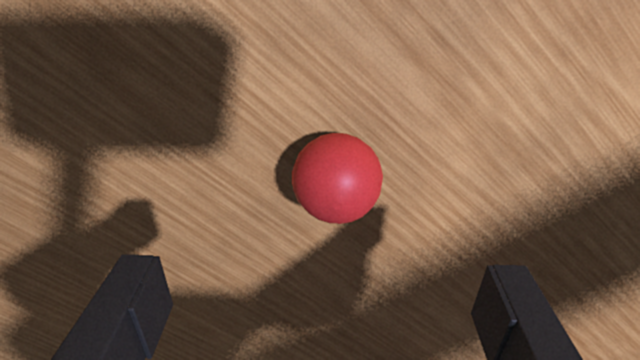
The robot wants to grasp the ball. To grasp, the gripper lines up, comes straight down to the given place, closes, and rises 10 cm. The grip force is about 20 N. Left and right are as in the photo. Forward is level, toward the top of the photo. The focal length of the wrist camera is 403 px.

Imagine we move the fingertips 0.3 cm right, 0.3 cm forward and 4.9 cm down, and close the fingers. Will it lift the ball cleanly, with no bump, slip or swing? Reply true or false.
true
